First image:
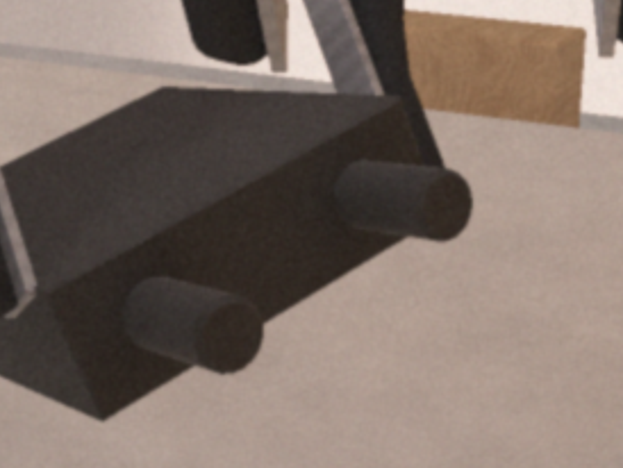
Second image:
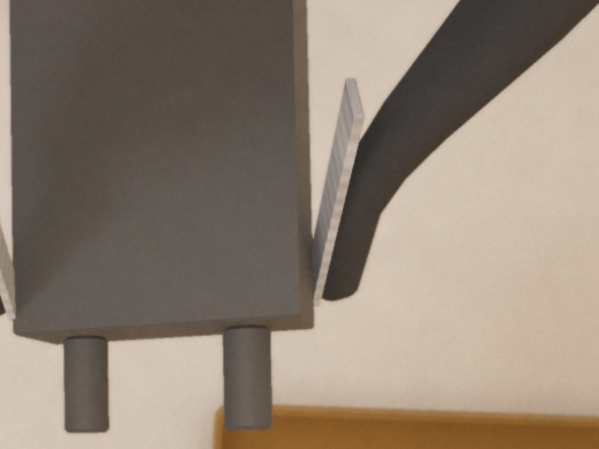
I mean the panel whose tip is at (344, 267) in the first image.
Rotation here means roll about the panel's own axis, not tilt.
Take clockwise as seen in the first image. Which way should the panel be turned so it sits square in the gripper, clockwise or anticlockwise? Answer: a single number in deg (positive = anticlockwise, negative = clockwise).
-18.4
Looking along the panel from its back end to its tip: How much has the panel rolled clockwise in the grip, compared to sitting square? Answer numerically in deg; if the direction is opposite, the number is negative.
18.4
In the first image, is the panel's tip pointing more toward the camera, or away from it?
Toward
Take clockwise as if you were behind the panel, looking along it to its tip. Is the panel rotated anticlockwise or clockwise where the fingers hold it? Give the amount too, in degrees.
18.4 degrees clockwise
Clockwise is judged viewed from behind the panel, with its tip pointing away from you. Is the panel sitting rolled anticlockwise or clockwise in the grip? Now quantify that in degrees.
18.4 degrees clockwise
